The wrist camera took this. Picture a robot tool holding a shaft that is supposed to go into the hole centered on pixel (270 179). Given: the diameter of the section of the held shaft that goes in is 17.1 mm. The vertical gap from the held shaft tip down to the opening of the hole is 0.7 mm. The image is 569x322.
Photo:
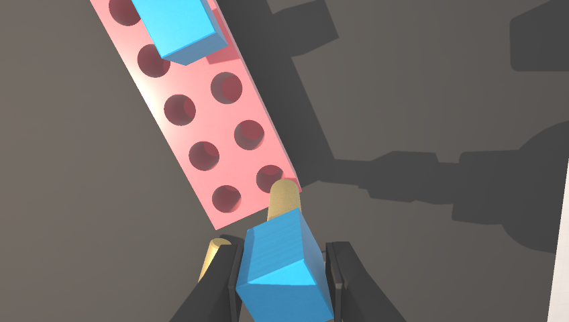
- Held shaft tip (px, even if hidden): (284, 191)
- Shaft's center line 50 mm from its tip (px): (284, 232)
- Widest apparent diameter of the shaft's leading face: 24 px
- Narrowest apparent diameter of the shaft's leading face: 22 px
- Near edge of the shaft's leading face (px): (283, 180)
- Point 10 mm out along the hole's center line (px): (270, 184)
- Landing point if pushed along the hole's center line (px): (284, 191)

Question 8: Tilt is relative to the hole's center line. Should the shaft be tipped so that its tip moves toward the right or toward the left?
Its tip should move toward the left.

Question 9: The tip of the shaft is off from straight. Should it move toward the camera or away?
away

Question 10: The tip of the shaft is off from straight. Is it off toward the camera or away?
toward

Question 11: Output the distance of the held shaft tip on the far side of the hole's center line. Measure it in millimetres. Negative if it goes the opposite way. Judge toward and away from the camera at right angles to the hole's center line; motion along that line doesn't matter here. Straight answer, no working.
+8.2

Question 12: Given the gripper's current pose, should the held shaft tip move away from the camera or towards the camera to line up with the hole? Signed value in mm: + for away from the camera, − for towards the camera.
-8.2
